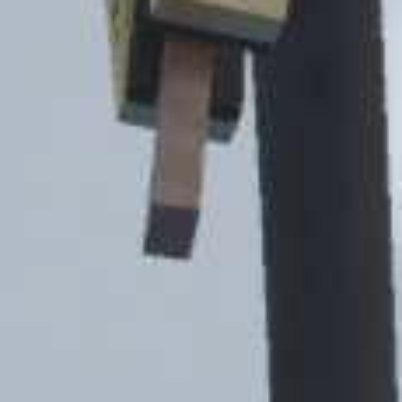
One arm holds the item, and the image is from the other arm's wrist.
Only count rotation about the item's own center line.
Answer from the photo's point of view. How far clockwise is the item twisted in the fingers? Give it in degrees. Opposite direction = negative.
-8

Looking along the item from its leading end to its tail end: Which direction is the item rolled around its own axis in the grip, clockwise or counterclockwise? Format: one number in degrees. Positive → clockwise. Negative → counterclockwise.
-8

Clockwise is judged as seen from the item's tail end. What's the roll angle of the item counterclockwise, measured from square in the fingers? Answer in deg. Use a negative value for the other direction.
-8

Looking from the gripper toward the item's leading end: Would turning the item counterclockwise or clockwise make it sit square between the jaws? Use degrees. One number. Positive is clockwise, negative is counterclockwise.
-8
